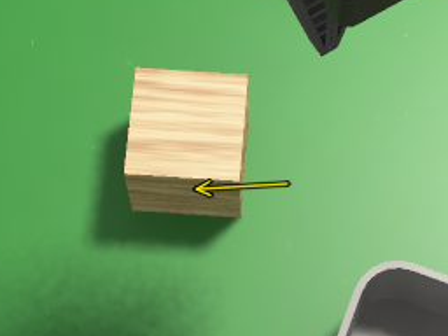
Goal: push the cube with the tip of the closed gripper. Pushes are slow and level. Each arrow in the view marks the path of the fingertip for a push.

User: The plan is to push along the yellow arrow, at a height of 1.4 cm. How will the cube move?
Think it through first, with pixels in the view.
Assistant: The push goes from (287, 183) to (196, 189).
In the view, it goes mostly left.
The center of mass is at (189, 143). Projected to the push's height, it's at (190, 154).
The push's line passes below the center of mass.
Pushing left, below the center of mass, turns it clockwise.
Answer: It slides, and turns clockwise by about 40° (seen from above).
